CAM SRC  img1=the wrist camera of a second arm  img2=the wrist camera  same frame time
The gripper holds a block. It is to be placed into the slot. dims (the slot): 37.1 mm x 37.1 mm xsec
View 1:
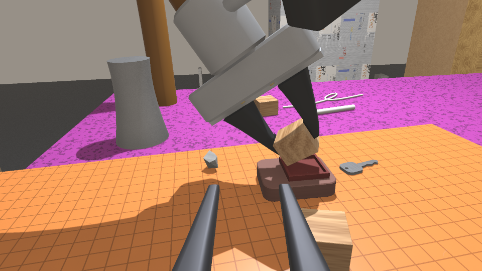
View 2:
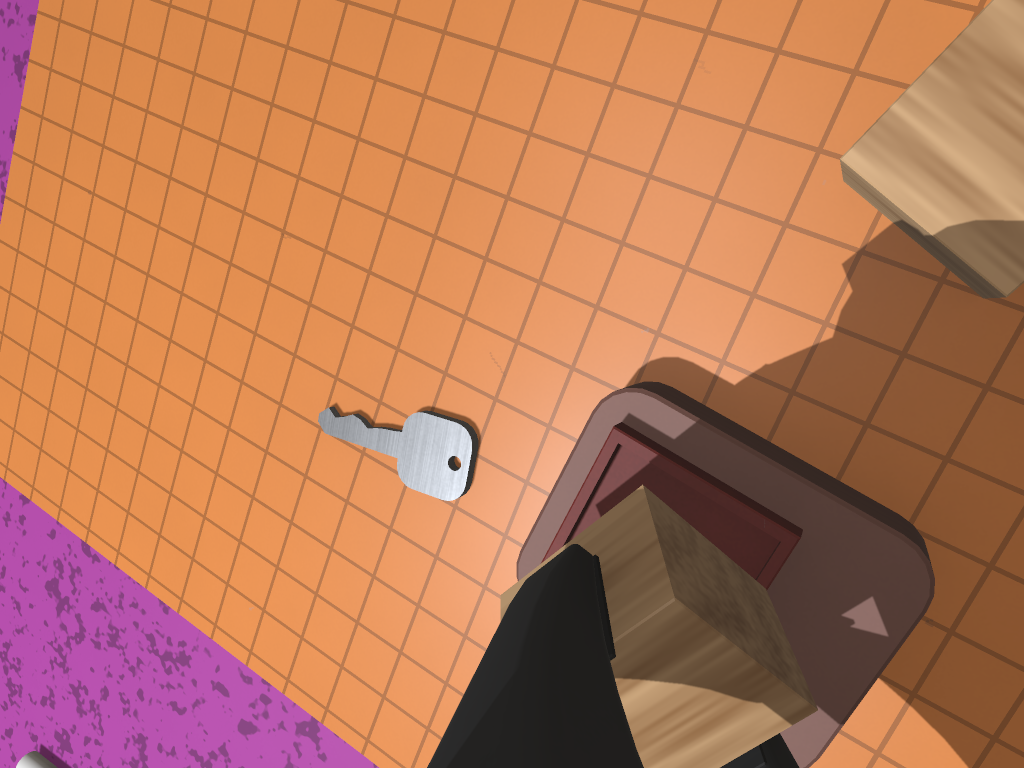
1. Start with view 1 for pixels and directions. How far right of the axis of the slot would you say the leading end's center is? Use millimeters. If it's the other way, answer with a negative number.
-0.2
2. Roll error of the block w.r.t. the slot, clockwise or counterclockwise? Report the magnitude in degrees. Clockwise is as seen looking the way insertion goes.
22 degrees clockwise
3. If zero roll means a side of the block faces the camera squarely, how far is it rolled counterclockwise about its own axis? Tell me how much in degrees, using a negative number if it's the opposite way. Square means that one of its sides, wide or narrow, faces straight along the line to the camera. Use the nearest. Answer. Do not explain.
-19
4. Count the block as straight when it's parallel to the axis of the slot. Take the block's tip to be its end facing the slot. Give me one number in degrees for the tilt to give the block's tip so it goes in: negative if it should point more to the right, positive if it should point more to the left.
+34°
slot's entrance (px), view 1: x=303, y=164
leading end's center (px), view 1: x=303, y=150
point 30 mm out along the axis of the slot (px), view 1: x=304, y=138
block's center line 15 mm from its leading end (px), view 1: x=296, y=139
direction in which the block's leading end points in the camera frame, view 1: [0.58, 0.79, 0.22]
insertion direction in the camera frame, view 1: [0.03, 0.92, 0.39]
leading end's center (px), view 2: x=633, y=590
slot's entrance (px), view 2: x=653, y=563
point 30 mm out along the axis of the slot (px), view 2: x=610, y=617
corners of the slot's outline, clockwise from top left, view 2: x=618, y=443, x=781, y=541, x=689, y=685, x=543, y=582
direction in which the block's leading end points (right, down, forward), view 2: [-0.02, -0.49, 0.87]
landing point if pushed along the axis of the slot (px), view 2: x=654, y=564
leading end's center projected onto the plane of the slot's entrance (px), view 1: x=303, y=164
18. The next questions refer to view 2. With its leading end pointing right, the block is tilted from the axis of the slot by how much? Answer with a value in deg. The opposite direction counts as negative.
-24
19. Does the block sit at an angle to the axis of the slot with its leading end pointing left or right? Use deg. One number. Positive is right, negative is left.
-24
